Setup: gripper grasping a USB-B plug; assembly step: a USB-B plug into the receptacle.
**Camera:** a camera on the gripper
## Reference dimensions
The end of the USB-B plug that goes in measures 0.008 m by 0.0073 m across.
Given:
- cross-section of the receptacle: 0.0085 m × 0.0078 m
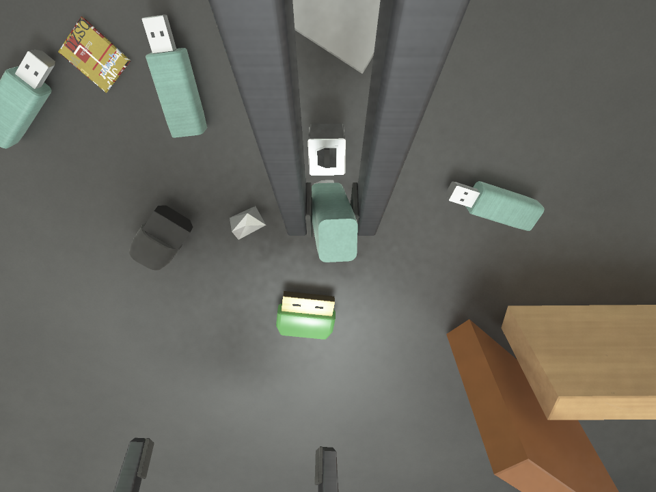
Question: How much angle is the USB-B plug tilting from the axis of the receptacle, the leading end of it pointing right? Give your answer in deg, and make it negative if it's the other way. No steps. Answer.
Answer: -6
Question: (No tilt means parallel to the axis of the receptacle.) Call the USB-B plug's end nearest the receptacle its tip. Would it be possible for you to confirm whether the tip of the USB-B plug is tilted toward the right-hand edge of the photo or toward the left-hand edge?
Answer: It is tilted toward the left-hand edge.
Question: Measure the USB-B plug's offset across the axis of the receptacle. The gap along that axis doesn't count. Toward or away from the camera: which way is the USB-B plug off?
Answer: Away from the camera
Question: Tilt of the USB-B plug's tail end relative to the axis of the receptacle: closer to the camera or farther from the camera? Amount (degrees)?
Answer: 6 deg closer
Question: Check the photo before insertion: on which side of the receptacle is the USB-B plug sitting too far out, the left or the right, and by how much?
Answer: The left, 1.3 mm
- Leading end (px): (323, 190)
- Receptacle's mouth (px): (326, 158)
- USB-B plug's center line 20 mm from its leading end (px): (329, 209)
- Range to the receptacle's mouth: 16.9 cm
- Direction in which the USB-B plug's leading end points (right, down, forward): [-0.10, -0.45, 0.89]
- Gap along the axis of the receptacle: 17.3 mm
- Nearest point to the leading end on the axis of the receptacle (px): (327, 175)
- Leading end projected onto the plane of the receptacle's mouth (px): (323, 172)
